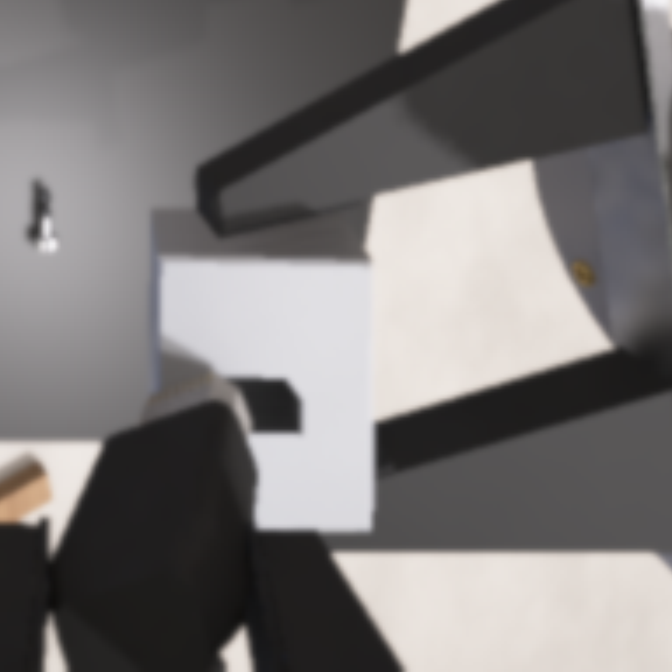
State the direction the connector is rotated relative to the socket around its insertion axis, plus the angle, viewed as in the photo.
counterclockwise, 25°

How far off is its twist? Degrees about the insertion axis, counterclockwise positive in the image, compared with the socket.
+25

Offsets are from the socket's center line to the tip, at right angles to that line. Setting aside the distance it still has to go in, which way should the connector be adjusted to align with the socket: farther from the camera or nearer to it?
Farther

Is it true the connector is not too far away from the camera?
Yes

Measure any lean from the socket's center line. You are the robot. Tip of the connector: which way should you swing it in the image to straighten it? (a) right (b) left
b

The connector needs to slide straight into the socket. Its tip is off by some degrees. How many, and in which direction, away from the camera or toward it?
12 degrees, away from the camera.

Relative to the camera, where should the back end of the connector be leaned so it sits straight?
Away from the camera

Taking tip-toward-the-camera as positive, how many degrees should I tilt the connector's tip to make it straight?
12 degrees

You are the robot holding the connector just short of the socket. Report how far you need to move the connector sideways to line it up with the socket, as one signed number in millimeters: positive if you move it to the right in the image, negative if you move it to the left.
+8 mm
